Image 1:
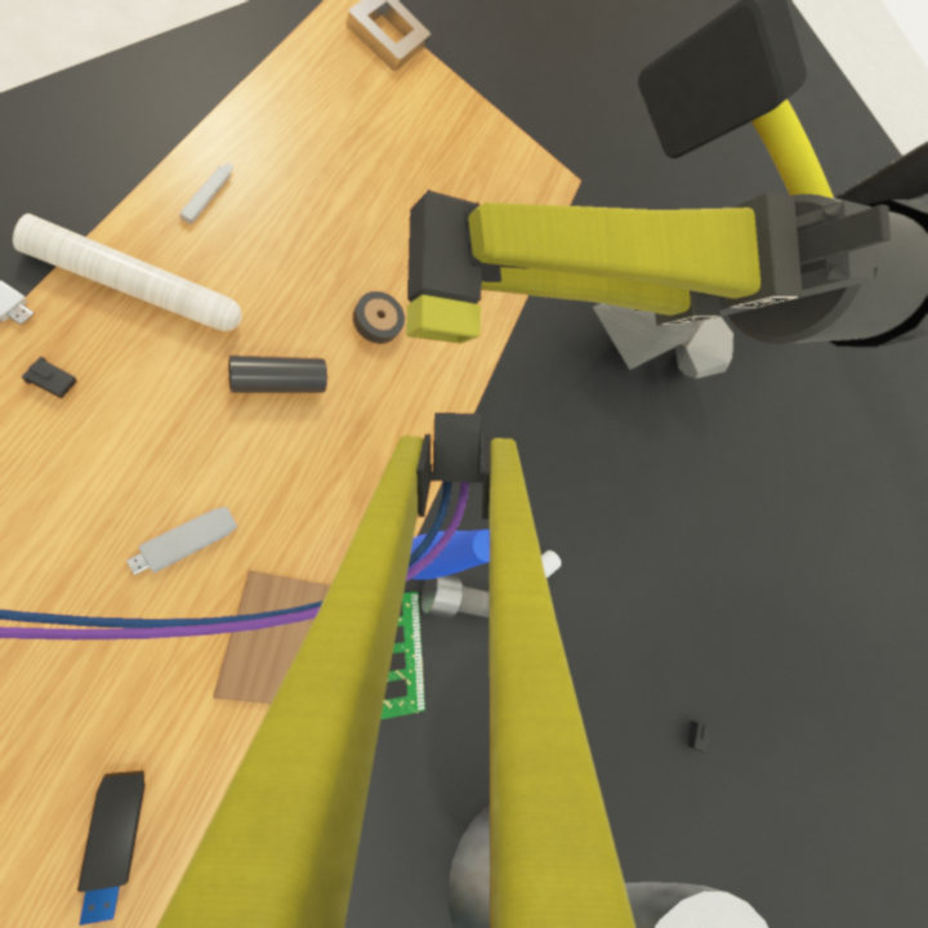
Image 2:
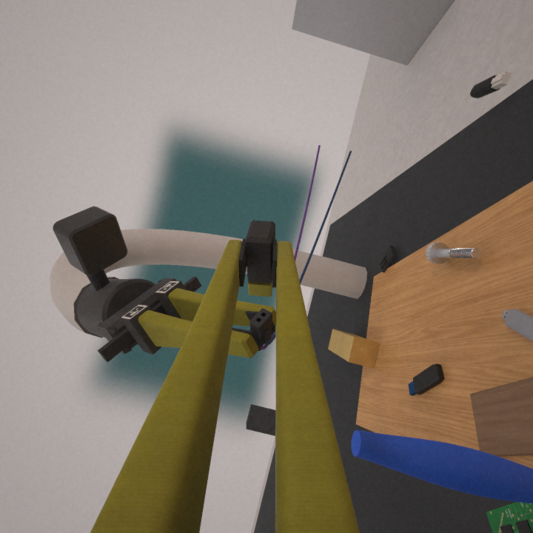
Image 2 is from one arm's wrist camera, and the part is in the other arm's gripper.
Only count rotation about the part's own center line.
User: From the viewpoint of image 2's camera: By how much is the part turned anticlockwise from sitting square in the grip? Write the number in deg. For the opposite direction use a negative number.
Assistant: 0
